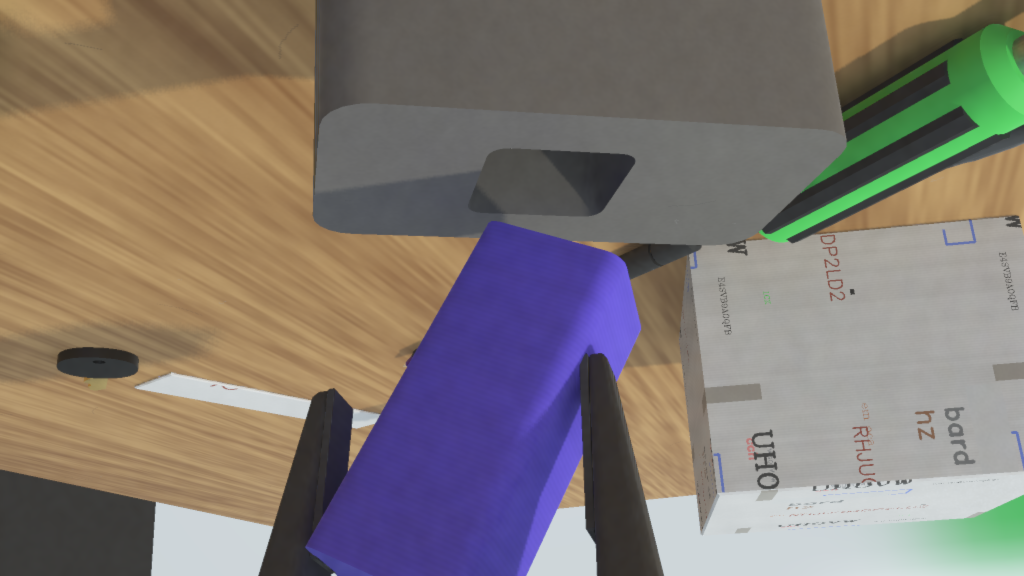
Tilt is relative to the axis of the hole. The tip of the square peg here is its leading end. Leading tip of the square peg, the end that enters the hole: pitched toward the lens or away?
Away

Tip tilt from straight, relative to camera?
9.1° away from the camera.

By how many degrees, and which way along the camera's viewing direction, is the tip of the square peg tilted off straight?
9.1° away from the camera

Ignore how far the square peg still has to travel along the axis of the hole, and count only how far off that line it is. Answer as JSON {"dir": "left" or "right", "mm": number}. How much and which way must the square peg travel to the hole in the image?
{"dir": "left", "mm": 1.4}

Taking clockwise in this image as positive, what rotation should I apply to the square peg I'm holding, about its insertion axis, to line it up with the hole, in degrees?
+27.2°

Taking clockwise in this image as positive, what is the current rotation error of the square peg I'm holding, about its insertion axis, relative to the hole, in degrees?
-27.2°

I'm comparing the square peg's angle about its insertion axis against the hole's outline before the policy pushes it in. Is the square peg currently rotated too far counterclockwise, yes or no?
Yes.

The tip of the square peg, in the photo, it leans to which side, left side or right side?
right
